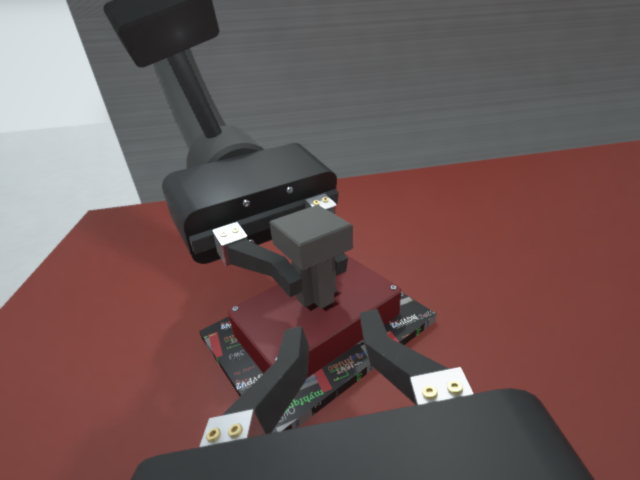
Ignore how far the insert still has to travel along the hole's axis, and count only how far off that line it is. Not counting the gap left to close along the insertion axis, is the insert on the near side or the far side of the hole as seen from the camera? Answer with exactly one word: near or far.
near
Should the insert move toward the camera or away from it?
away
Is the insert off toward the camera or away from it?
toward
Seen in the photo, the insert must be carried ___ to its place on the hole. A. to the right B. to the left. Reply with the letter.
A
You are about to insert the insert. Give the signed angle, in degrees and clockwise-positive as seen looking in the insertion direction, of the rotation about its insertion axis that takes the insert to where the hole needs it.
-4°
